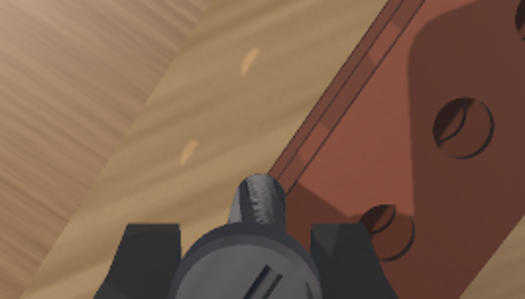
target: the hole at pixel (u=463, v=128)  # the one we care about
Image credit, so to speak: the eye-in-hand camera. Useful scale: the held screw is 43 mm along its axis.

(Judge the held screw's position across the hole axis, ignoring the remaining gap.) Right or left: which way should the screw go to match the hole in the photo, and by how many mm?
Right, 25 mm

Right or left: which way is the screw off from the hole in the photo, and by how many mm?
Left, 25 mm

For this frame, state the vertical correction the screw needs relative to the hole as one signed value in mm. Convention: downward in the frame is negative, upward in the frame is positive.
+7 mm

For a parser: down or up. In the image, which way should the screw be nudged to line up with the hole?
up

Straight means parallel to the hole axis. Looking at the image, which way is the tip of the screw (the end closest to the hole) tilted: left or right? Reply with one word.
right

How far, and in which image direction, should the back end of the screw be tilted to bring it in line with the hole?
3° to the right
